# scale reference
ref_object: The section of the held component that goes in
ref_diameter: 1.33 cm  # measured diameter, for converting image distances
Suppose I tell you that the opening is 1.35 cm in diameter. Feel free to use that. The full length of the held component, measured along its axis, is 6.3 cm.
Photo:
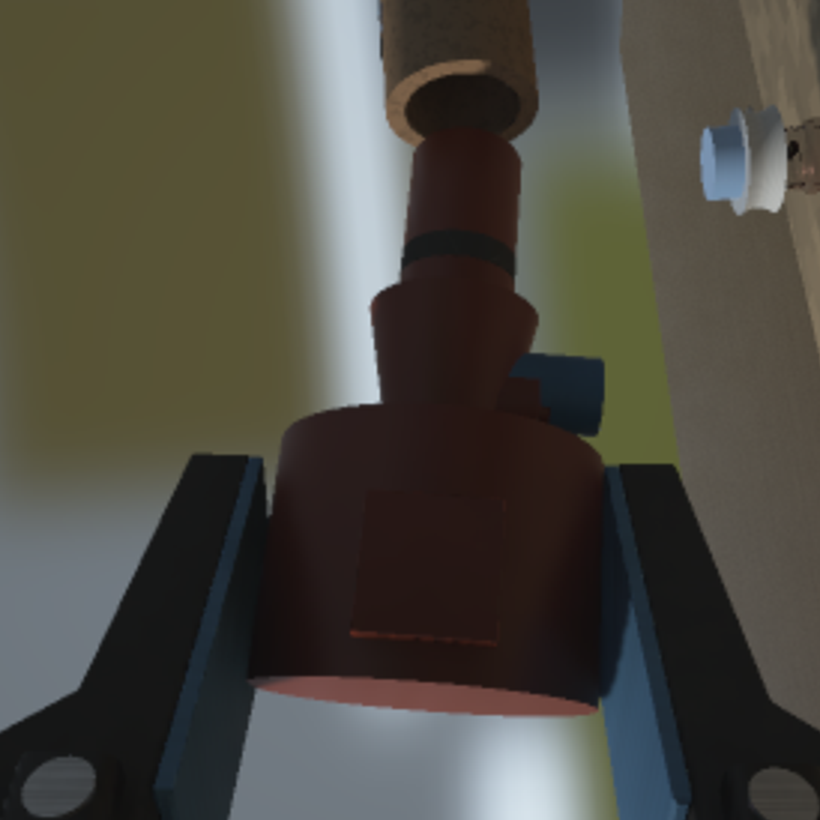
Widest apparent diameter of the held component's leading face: 103 px
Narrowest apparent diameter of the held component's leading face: 59 px
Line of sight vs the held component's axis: 56°
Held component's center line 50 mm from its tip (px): (433, 567)
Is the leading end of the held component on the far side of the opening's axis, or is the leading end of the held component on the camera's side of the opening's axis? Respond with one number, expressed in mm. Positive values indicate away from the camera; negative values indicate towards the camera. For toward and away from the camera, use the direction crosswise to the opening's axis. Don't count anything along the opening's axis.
4
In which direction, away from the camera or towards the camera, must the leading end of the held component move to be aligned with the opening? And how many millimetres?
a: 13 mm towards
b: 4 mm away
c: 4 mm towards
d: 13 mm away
c
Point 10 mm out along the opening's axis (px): (467, 182)
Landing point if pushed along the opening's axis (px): (465, 130)
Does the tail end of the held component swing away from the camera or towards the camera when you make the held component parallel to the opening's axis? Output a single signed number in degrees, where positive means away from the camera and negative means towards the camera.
1
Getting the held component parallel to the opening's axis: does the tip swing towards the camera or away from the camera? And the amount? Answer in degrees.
Towards, 1°
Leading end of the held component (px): (467, 158)
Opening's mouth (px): (462, 110)
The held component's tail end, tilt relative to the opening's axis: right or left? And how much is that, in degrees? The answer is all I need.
Left, 8°
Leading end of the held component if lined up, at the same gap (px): (464, 139)
